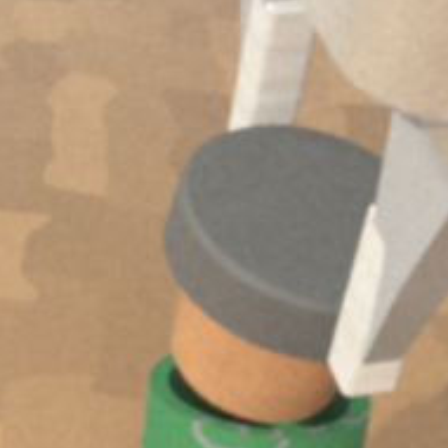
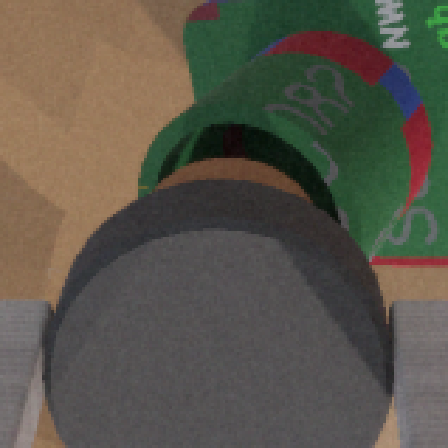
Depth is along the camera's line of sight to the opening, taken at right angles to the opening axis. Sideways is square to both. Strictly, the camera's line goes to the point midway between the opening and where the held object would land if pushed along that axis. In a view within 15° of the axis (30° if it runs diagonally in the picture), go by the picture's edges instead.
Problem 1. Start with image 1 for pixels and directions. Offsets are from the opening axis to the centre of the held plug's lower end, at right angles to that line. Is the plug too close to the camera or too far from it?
Too close

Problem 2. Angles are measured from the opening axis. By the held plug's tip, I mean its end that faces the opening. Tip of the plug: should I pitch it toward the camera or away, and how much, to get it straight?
Toward, 21°

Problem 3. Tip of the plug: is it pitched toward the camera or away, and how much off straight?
Away, 21°

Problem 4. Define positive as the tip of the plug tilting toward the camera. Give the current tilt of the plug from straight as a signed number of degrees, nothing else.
-21

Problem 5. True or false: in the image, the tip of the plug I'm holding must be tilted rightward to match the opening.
True

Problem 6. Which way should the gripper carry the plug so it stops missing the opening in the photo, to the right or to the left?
It should carry it to the right.

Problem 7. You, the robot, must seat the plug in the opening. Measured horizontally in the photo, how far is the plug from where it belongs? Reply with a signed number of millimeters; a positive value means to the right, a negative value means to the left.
-1.3 mm
